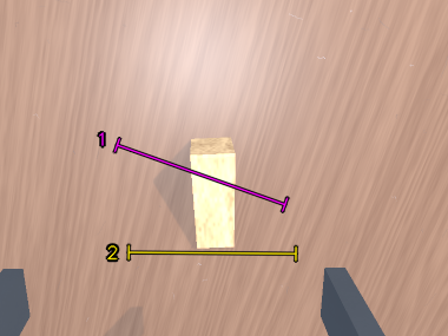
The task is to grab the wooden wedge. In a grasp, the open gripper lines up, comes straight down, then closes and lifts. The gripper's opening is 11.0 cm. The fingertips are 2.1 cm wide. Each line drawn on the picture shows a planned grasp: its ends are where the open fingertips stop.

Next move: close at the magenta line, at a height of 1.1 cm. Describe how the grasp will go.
It's held firmly, and lifts cleanly.
